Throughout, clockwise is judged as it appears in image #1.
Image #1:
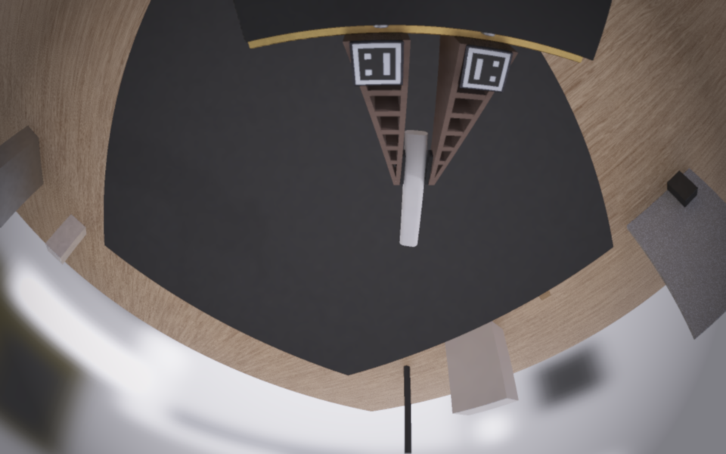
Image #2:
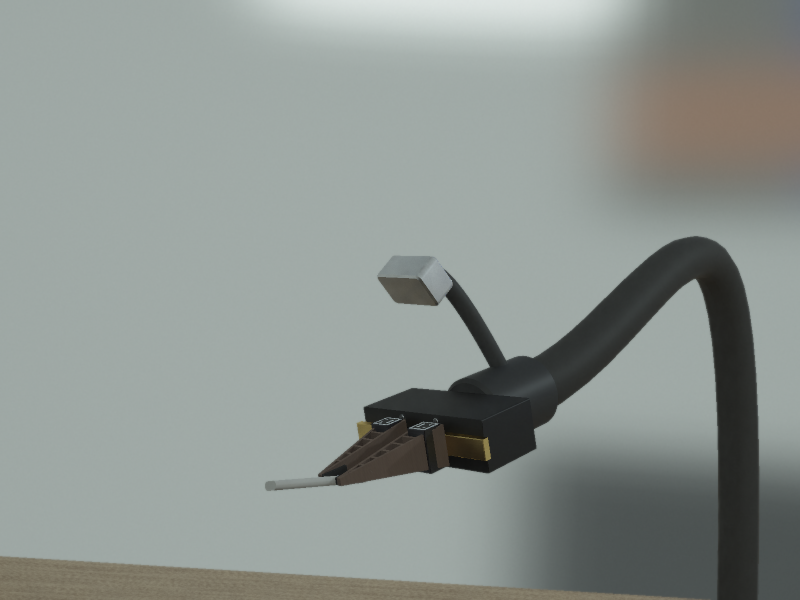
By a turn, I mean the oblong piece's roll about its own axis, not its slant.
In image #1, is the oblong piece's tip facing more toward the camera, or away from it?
away
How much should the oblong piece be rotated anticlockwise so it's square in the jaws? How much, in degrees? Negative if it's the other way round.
12
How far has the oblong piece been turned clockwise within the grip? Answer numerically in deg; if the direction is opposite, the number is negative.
12
